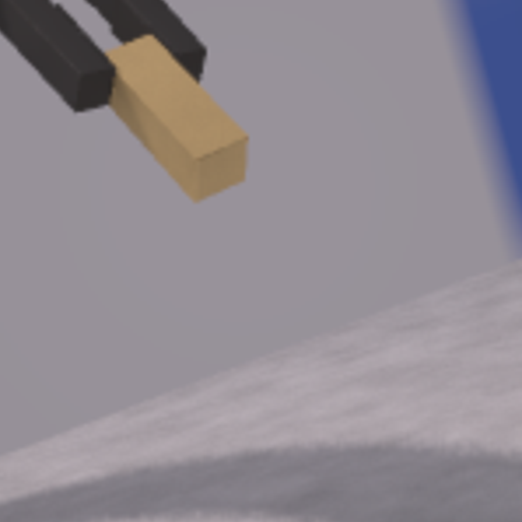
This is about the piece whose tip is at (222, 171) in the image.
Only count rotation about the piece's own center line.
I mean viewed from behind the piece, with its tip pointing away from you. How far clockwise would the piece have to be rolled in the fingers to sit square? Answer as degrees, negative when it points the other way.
-12
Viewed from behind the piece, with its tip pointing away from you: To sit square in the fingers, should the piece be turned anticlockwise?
yes
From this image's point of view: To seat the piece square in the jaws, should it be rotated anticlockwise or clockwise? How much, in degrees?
12 degrees clockwise
